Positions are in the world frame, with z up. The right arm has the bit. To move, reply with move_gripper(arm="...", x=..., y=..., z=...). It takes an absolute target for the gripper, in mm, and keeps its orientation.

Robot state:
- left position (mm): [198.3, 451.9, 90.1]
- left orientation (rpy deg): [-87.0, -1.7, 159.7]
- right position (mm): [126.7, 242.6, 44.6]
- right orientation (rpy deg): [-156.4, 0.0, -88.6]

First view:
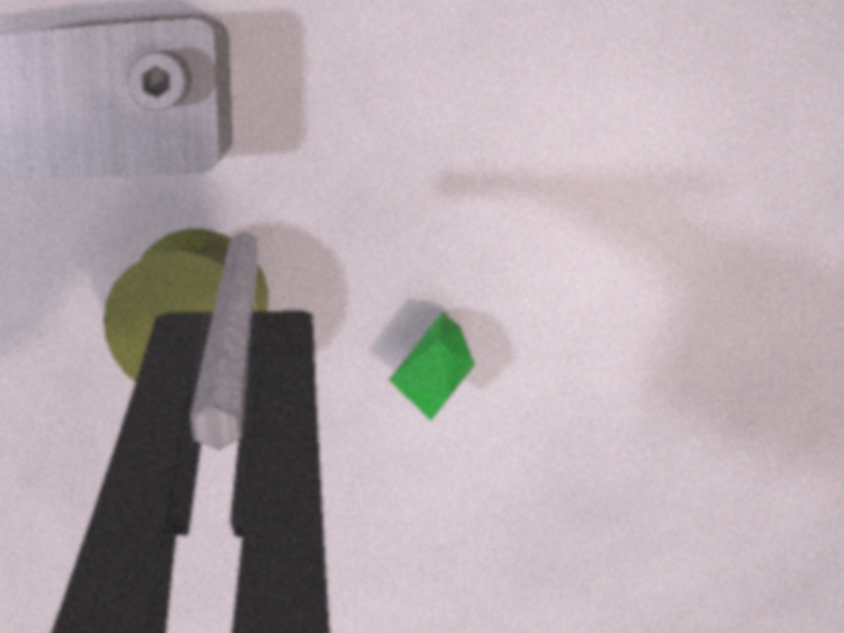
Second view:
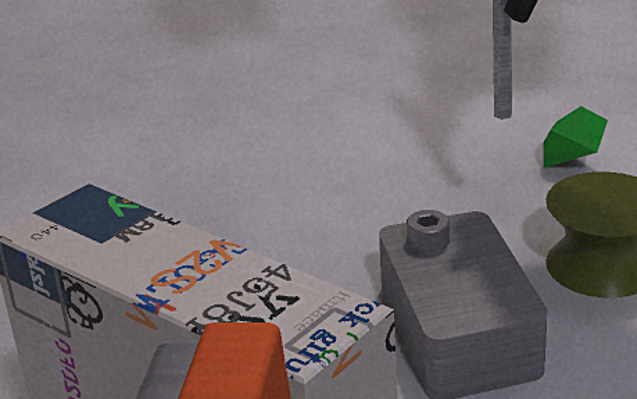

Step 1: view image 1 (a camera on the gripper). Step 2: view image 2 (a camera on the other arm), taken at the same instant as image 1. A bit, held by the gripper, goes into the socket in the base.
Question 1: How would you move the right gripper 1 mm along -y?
move_gripper(arm="right", x=126.7, y=241.6, z=44.6)
